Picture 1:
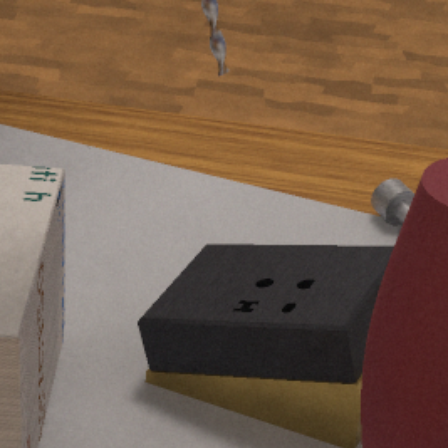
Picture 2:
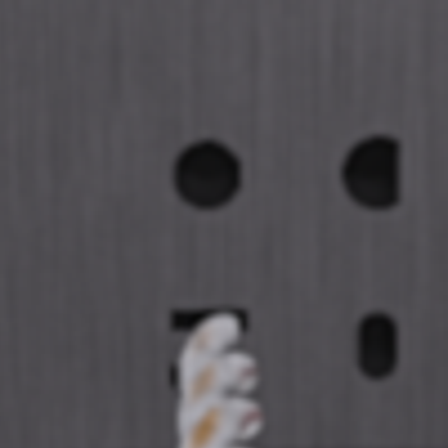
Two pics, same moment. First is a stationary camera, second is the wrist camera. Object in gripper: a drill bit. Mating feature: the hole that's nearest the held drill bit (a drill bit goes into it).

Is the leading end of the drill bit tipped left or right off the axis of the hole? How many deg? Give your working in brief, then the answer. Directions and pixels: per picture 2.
Leading end at (218, 350)
20 mm back along its center line: (221, 431)
If it were straight, that would be at (220, 431)
The difference has a component of 0.5 px right
At about 19.19 px/mm, that's 0.5 / 19.19 = 0.0 mm
Its rear end leans asin(0.0 / 20) = 0° that way
Final answer: 0°
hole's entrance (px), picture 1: (264, 283)
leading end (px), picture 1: (223, 73)
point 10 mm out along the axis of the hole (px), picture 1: (258, 253)
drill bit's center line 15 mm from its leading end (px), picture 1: (212, 20)
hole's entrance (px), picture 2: (207, 175)
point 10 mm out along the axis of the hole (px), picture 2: (207, 195)
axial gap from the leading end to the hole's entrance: 66.2 mm
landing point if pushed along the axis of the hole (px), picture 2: (214, 174)
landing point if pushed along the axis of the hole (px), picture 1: (266, 283)
